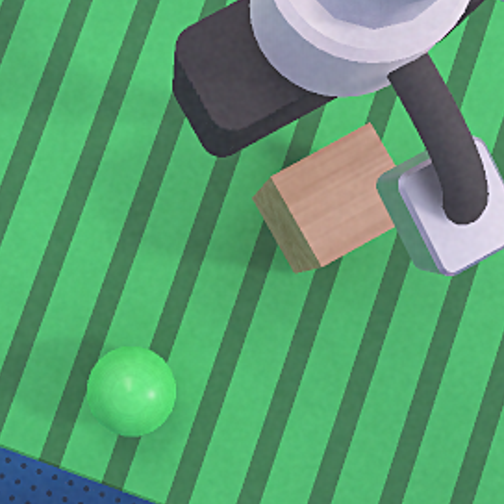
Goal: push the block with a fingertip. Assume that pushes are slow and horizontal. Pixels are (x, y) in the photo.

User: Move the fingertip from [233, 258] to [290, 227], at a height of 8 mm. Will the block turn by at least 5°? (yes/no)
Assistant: no
